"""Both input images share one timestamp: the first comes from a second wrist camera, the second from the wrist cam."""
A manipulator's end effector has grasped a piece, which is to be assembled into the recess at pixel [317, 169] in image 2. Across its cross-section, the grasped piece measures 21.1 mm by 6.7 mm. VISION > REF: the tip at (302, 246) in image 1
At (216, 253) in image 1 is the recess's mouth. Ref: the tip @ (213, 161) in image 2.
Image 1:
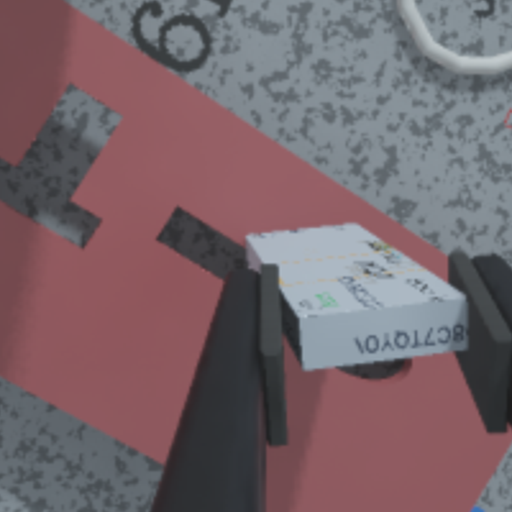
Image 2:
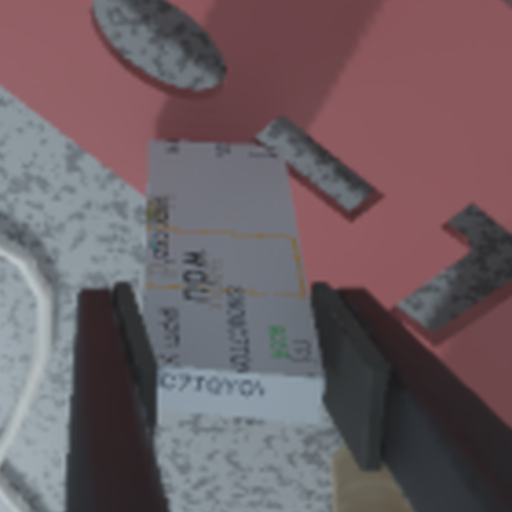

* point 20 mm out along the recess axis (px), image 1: (234, 268)
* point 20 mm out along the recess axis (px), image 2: (321, 245)
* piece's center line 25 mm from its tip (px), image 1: (330, 276)
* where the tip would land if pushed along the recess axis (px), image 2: (214, 157)
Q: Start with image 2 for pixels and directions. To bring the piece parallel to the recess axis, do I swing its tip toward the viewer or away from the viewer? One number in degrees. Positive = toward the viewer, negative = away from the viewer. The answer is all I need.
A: 4
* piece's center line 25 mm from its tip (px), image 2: (219, 247)
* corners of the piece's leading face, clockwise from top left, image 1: (245, 235), (355, 223), (357, 257), (248, 270)
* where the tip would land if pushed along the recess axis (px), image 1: (300, 246)
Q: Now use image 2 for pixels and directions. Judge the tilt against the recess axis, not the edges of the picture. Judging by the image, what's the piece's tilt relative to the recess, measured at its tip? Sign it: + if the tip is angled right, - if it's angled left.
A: -4°
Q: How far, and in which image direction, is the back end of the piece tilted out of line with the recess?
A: 4° to the right
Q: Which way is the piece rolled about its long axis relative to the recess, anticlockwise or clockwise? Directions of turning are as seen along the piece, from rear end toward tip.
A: anticlockwise
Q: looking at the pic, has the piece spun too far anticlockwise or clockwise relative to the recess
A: anticlockwise
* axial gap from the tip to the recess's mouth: 1 mm
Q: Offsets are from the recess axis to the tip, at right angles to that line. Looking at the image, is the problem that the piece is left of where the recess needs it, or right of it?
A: It's left of it.
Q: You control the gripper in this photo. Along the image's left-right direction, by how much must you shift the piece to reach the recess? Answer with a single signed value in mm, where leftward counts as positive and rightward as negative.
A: -16 mm
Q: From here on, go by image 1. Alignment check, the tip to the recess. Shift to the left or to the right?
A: left
